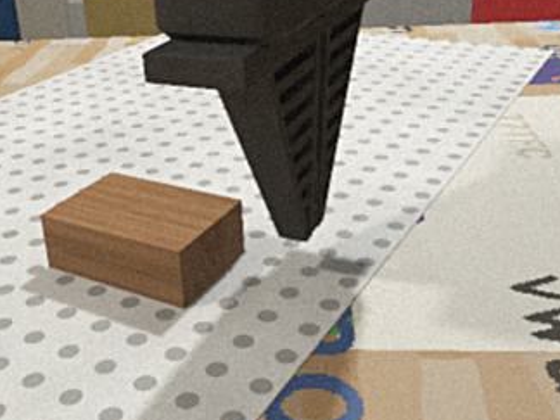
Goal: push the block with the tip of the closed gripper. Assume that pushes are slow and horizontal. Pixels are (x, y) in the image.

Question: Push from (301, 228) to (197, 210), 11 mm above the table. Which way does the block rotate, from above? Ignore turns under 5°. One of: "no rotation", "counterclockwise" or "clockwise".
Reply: counterclockwise
